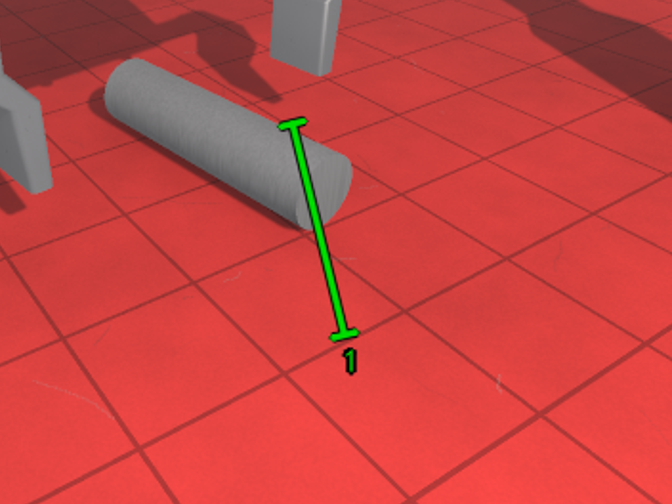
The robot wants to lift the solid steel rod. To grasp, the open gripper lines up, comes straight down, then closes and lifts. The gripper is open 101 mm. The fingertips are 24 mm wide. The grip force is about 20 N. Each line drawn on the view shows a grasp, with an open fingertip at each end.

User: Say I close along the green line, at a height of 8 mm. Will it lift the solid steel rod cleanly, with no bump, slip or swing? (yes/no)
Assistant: no
